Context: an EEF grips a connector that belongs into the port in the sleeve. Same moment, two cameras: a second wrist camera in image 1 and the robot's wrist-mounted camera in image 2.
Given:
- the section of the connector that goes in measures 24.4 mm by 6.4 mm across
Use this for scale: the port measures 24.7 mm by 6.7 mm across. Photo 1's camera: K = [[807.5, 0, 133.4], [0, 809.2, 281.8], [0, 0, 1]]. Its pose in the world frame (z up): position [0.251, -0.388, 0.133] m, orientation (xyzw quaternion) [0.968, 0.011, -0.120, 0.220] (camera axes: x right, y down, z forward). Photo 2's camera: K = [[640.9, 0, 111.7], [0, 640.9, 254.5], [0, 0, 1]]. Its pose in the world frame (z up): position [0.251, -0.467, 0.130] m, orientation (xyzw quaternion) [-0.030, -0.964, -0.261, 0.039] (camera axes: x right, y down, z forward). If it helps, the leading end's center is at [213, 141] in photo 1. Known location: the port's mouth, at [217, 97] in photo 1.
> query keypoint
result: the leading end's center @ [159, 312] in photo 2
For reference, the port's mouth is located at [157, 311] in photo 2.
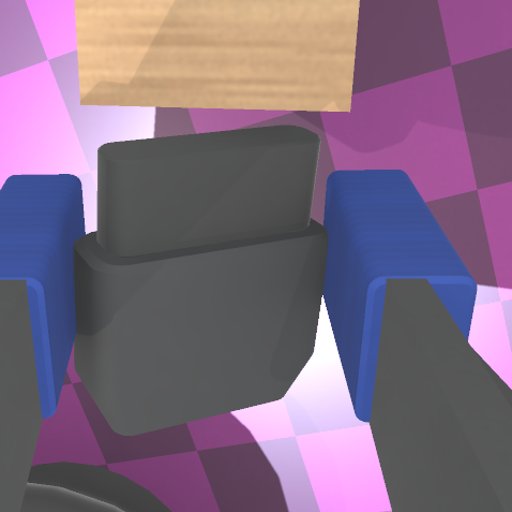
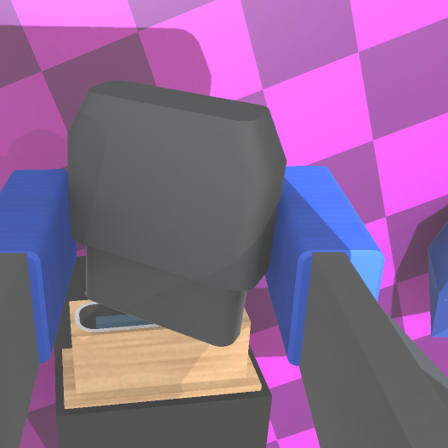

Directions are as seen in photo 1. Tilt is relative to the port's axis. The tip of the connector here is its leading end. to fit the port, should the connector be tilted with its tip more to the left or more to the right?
left

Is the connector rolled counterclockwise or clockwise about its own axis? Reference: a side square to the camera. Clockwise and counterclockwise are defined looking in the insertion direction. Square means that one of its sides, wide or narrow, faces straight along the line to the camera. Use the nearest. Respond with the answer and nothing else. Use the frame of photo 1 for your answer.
Clockwise

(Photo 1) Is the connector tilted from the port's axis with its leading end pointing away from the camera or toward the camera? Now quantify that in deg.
Toward, 1.4 deg

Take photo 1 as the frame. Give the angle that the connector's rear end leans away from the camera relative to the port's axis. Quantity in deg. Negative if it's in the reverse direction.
1.4

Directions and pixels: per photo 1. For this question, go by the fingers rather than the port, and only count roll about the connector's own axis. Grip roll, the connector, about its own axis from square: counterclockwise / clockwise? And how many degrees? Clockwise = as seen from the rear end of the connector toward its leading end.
Clockwise, 27.4 deg

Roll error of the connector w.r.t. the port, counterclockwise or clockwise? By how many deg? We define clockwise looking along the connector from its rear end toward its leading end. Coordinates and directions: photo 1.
Clockwise, 36.8 deg

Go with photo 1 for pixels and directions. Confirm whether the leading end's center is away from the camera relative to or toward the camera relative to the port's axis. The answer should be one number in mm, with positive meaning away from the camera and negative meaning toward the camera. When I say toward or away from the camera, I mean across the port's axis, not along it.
-5

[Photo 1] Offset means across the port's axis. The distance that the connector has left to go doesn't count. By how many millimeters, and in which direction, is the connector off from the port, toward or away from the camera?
5 mm toward the camera

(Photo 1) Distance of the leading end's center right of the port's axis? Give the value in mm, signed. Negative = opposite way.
0

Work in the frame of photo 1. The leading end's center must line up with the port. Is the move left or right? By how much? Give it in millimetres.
0 mm

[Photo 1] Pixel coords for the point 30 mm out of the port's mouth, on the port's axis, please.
[214, 342]

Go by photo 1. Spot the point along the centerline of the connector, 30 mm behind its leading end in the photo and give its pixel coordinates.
[194, 384]

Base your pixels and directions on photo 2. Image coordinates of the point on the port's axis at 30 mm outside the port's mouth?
[156, 129]

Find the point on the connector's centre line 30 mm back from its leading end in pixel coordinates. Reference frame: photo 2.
[174, 116]

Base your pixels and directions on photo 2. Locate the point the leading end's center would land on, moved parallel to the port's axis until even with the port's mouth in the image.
[159, 330]

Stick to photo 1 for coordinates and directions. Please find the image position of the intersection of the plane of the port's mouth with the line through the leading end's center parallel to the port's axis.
[213, 109]
